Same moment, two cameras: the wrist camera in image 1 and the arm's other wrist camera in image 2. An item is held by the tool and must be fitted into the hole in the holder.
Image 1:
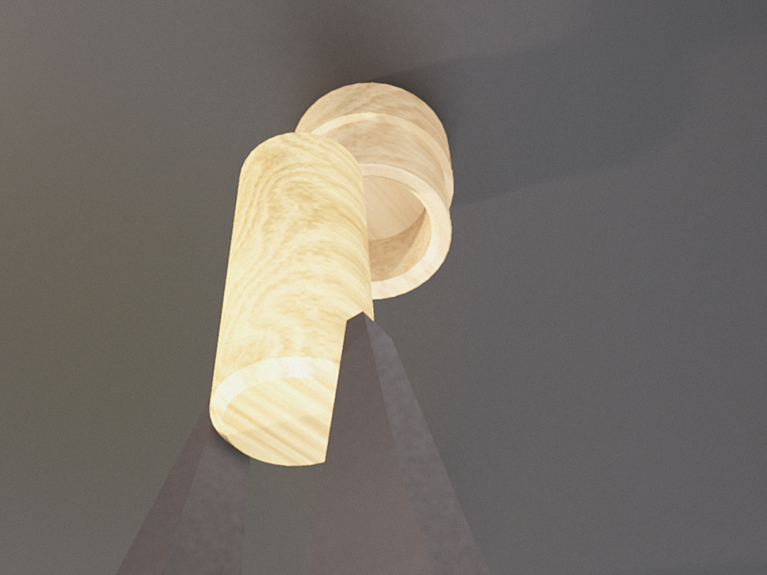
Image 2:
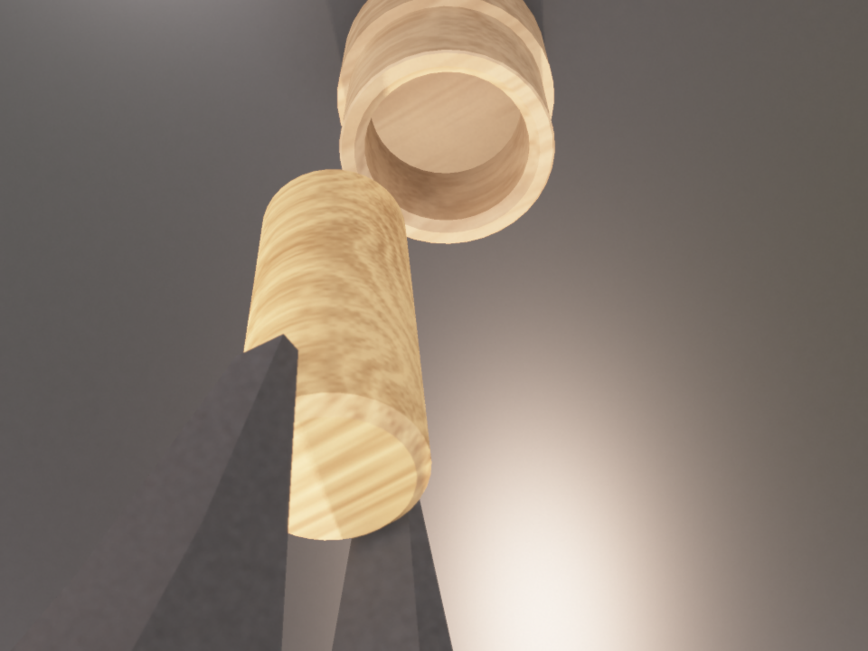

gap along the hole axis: 6.2 mm
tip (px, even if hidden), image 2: [334, 228]
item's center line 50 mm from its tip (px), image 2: [331, 413]
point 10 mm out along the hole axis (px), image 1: [368, 263]
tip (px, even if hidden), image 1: [302, 180]
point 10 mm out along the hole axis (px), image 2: [448, 183]
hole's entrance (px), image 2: [447, 154]
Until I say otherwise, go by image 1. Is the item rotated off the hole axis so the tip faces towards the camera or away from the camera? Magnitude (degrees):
towards, 3.7°
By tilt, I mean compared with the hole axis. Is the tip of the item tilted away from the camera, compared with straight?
No
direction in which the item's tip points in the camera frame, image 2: [-0.08, -0.59, 0.81]
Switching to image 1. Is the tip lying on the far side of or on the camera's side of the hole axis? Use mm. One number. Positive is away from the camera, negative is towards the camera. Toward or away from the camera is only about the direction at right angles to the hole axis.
-17.3
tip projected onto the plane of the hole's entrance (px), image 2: [337, 210]
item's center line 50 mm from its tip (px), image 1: [297, 359]
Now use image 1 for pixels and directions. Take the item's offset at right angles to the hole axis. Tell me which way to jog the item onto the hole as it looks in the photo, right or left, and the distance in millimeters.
Right, 15.5 millimeters
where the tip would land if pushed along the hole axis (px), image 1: [304, 165]
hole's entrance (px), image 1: [368, 236]
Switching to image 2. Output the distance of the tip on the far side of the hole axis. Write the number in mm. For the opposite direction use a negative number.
13.2
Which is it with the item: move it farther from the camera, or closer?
Move it closer to the camera, 13.2 mm.
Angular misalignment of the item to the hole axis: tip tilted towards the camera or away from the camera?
away
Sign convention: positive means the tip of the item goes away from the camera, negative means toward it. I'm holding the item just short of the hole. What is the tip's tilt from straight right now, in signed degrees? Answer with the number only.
3.3
